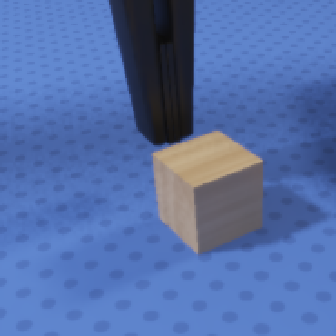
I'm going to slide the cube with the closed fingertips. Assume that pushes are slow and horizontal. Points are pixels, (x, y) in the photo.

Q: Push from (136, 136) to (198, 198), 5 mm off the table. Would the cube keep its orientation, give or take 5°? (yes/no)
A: yes
